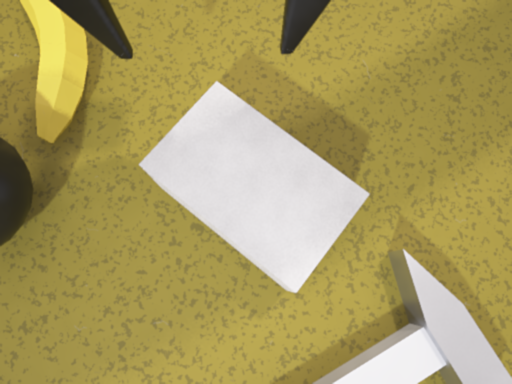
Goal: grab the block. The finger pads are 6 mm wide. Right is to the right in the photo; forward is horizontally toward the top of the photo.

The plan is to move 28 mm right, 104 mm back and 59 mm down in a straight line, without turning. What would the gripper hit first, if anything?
The block
